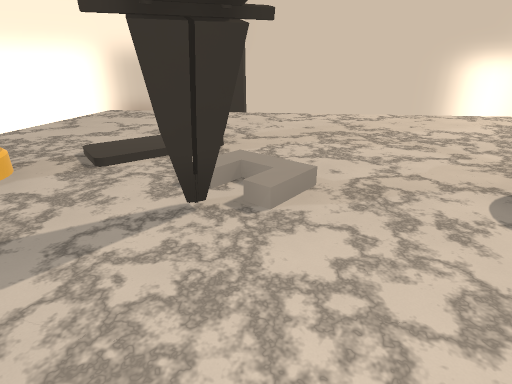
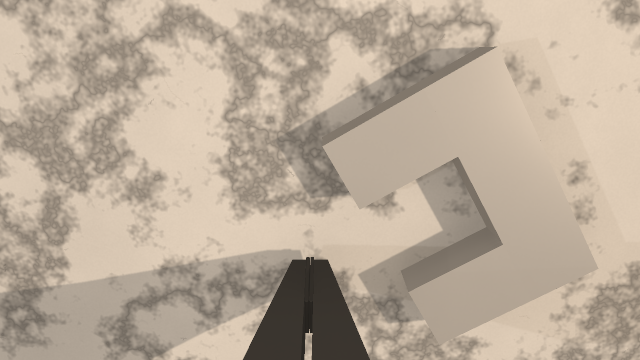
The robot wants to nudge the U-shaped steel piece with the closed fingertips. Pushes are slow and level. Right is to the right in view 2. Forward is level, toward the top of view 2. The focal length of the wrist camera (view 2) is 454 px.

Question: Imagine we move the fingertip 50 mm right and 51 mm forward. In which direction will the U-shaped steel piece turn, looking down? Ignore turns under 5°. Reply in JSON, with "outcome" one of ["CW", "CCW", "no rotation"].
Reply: {"outcome": "CW"}

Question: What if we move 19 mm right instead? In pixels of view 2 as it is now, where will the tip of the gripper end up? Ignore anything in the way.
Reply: (365, 272)

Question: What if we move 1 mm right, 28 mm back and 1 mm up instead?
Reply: (314, 343)
